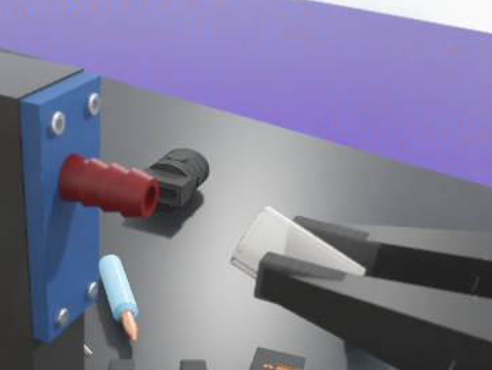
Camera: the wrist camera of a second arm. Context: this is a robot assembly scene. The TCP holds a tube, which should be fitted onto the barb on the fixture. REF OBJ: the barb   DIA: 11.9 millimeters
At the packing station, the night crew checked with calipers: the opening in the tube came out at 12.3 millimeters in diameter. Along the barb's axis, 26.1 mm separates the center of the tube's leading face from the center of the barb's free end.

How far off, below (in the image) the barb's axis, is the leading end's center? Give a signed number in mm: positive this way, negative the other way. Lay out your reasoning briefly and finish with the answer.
Leading end at [248, 234], barb at [150, 198]
Gap along the axis ≈ 26.1 mm
Pushed straight on, it lands at [144, 207]
Its miss has a component of 10.5 px toward the bottom of the picture
Scale that way ≈ 4.34 px/mm
Offset = 10.5 / 4.34 = 2.4 mm
Answer: 2.4
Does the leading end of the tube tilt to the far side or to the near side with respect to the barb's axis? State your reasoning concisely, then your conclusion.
If it were straight, the tube would be seen about 75° from end-on
It's seen about 84° from end-on
Its rear end leans 84 - 75 = 9° to the far side, so its leading end points to the near side
Answer: Near side
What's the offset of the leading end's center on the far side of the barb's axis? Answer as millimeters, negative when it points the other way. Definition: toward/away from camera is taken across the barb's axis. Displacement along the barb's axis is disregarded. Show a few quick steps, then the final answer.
Leading end at [248, 234], barb at [150, 198]
Gap along the axis ≈ 26.1 mm
Pushed straight on, it lands at [144, 207]
Its miss has a component of 3.4 px to the near side
Scale that way ≈ 1.63 px/mm
Offset = 3.4 / 1.63 = 2.1 mm
Answer: -2.1
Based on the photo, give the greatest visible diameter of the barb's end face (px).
40
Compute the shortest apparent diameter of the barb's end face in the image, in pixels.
15
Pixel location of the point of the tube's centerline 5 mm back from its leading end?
[266, 246]
